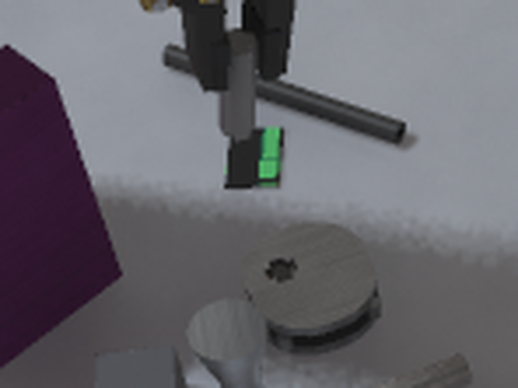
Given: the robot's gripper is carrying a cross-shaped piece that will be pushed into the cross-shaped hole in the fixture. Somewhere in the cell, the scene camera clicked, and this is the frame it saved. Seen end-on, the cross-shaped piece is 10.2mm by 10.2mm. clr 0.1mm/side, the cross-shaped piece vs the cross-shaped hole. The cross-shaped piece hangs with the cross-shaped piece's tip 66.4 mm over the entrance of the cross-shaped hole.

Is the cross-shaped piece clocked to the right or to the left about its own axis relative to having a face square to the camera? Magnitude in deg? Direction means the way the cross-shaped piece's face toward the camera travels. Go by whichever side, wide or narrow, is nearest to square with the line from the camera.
Hard to tell from this view: somewhere between 2° right and 39° right. I'd look again from closer, or from another side.
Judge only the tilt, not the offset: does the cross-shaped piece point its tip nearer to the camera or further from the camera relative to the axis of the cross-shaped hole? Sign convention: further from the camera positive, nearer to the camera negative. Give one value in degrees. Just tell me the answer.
8
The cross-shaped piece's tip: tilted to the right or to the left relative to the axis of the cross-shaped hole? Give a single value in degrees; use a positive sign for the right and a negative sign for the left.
-9
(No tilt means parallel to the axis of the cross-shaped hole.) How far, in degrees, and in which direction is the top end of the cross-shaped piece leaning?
9° to the right
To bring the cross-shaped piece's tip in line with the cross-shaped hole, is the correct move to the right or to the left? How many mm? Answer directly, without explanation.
right, 4.1 mm
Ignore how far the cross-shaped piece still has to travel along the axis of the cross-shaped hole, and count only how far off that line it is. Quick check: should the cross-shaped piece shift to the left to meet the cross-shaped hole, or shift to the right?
It should shift to the right.
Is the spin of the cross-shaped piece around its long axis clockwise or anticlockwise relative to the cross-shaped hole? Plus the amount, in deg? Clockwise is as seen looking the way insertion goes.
Hard to tell from this view: probably between 33° clockwise and 5° anticlockwise. I'd look again from closer, or from another side.
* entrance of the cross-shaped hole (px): (280, 269)
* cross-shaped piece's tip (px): (237, 127)
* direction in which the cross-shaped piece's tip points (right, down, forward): [-0.12, 0.44, 0.89]
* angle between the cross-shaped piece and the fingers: 0°
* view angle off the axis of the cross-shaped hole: 42°
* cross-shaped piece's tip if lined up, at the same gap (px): (250, 128)
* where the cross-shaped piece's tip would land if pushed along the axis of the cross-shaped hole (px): (268, 268)
